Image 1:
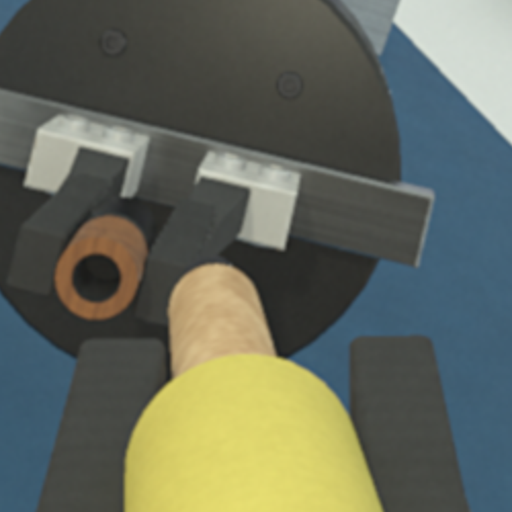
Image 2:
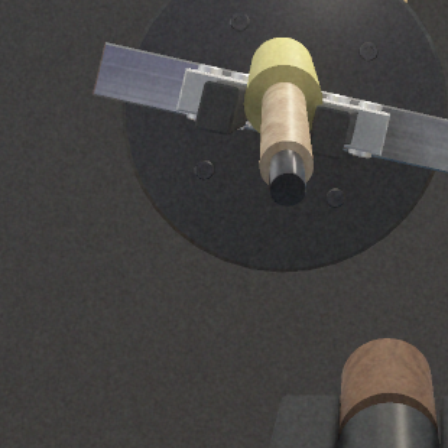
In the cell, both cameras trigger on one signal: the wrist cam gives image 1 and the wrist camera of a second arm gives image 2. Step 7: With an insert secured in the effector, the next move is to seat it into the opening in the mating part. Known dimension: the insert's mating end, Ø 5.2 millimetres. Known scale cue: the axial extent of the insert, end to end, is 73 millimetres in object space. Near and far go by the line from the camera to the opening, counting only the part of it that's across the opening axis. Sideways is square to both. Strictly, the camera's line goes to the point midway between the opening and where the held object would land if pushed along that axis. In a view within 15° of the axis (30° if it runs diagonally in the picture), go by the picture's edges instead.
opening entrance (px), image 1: (96, 278)
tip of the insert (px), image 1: (209, 280)
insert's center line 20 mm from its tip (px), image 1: (221, 347)
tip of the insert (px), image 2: (287, 189)
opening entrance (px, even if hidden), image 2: (386, 379)
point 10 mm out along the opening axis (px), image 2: (385, 334)
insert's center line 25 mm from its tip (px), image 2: (285, 134)
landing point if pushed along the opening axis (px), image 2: (262, 282)
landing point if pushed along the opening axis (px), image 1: (224, 208)
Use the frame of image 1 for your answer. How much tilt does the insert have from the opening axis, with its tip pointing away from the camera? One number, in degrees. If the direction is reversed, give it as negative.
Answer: 3
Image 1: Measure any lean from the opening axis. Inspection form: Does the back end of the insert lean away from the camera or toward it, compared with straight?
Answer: The back end leans 3° toward the camera.
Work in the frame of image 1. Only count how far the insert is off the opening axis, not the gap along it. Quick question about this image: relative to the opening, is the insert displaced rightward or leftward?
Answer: It's displaced rightward.
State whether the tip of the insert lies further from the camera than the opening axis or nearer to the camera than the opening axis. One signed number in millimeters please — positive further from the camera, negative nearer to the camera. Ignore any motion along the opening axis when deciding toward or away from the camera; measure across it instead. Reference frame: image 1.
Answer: -13.5
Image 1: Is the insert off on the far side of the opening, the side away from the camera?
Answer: No
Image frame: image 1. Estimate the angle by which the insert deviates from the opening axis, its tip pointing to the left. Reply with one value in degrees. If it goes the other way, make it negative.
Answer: 6
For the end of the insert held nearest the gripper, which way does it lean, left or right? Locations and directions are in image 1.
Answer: right
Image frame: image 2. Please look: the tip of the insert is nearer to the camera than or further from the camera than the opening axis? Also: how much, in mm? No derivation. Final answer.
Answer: 10.2 mm nearer
